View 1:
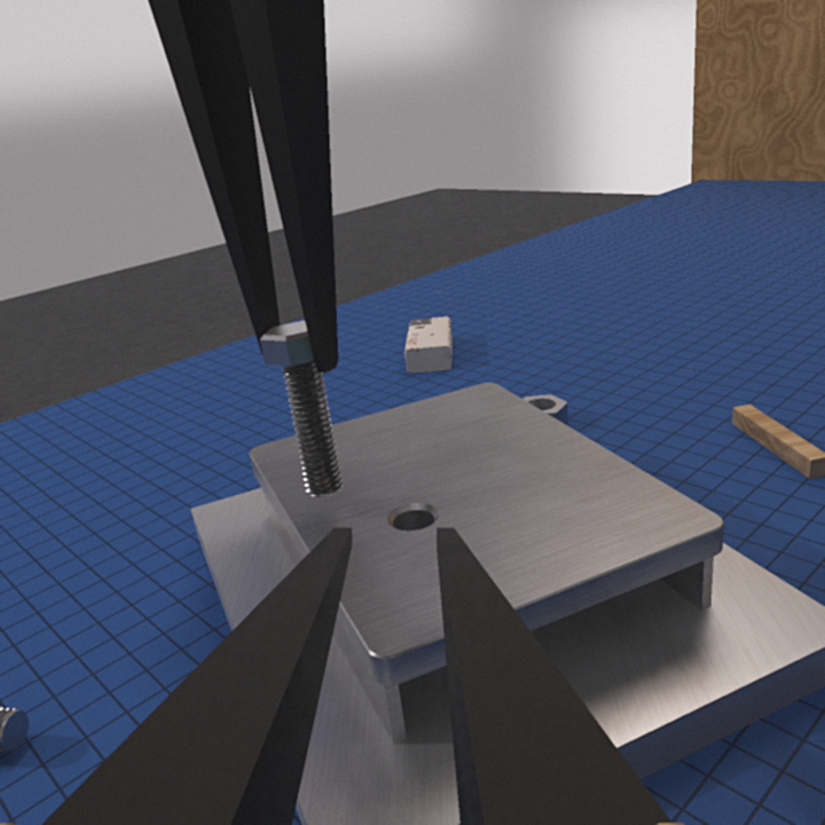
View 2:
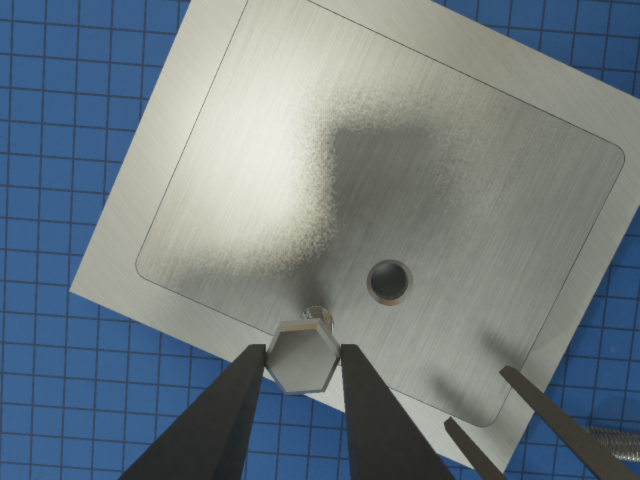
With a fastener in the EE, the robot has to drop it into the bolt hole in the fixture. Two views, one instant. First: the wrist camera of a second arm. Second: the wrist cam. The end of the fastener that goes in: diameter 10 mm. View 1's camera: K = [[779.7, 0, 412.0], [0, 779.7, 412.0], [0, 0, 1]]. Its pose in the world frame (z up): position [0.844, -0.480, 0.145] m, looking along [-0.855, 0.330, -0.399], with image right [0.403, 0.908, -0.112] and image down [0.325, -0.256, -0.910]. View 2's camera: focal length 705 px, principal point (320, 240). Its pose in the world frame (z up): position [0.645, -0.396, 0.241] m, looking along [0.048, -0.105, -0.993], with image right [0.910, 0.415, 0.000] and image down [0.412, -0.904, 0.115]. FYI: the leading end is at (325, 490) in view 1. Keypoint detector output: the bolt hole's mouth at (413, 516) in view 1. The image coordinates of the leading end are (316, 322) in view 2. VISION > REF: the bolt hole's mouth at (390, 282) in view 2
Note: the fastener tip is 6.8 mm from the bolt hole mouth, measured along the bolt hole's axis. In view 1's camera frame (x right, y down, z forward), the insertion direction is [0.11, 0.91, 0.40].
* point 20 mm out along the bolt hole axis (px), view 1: (404, 448)
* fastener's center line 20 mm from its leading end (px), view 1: (311, 420)
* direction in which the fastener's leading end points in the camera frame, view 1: [0.14, 0.94, 0.32]
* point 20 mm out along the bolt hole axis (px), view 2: (397, 295)
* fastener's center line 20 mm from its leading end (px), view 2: (310, 337)
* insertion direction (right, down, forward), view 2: [0.00, -0.12, 0.99]
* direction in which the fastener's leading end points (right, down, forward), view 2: [0.07, -0.07, 0.99]
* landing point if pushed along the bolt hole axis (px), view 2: (316, 317)
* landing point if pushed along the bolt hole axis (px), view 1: (329, 512)

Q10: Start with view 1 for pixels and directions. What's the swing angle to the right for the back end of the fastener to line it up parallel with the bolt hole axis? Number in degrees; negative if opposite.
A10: 1

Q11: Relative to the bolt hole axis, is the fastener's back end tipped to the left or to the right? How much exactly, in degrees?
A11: 1° left

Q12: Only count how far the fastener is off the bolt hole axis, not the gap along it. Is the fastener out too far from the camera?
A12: Yes

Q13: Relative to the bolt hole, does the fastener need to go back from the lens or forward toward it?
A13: Forward toward the lens, 9.4 mm.

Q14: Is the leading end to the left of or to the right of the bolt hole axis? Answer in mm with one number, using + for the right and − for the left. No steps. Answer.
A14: -21.8

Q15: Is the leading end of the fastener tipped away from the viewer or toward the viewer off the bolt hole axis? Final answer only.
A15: toward

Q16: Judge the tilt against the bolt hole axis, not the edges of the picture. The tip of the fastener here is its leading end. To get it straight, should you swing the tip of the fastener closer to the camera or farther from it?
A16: farther

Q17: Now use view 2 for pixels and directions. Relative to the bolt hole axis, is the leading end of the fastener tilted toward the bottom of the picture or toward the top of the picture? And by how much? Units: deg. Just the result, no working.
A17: 3° down

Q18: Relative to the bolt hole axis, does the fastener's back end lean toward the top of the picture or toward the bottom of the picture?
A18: up
